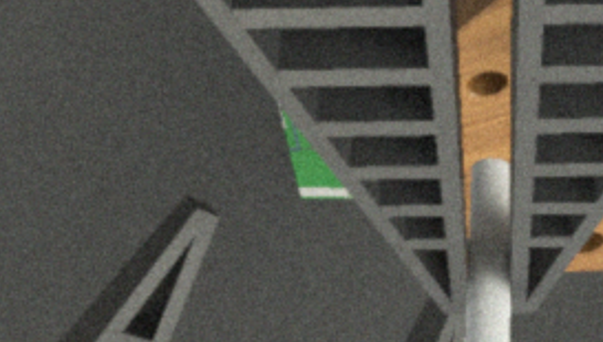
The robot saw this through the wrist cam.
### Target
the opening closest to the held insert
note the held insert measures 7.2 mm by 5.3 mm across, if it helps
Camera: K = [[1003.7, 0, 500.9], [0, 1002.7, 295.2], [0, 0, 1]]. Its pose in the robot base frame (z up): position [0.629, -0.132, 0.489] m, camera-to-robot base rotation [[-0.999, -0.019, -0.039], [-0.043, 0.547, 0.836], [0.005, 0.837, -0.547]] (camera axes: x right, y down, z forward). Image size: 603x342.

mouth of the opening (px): (487, 85)
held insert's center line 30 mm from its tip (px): (488, 298)
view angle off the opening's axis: 45 deg
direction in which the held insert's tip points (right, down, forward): [0.01, -0.81, 0.59]
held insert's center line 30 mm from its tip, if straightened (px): (490, 303)
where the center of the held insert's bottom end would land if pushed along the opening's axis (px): (490, 90)
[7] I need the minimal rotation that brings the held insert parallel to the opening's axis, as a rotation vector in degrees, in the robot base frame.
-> [-3, -1, 0]
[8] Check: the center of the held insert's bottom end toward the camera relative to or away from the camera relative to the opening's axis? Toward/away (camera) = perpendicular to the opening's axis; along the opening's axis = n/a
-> away
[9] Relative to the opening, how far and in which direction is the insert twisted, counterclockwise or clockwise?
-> It's twisted 23° clockwise.
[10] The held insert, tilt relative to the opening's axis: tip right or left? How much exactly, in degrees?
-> right, 1 deg
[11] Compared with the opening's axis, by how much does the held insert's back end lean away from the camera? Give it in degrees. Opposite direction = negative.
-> -3
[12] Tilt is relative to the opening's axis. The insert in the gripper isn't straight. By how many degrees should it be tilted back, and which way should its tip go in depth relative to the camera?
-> 3°, tip toward the camera
